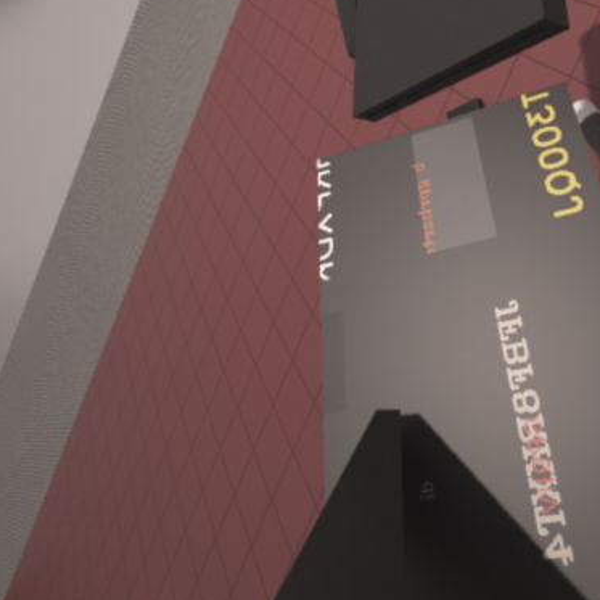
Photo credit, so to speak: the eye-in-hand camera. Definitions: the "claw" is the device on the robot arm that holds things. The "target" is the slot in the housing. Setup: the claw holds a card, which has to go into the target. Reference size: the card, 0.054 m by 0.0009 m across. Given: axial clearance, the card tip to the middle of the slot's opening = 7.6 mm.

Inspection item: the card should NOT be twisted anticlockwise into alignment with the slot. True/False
False

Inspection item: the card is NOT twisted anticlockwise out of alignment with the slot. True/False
True
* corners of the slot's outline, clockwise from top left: [368, 115], [539, 29], [545, 32], [373, 116]

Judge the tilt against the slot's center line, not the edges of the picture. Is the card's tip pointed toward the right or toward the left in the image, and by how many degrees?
Toward the left, 7°

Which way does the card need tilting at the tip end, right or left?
Right
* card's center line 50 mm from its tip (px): [483, 416]

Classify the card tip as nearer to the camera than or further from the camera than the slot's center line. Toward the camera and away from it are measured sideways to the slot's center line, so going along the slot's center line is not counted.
further

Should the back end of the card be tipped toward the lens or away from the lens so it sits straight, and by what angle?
Away from the lens, 11°

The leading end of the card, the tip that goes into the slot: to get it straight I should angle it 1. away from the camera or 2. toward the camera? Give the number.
2

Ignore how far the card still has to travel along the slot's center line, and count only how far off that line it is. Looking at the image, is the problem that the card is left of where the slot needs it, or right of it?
It's left of it.

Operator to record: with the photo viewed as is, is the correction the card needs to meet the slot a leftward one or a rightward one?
Rightward
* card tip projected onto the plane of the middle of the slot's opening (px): [433, 88]
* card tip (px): [434, 123]

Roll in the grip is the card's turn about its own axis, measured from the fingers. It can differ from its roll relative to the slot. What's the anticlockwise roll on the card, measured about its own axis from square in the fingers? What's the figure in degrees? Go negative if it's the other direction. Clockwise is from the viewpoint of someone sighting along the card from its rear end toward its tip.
25
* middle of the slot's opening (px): [442, 80]
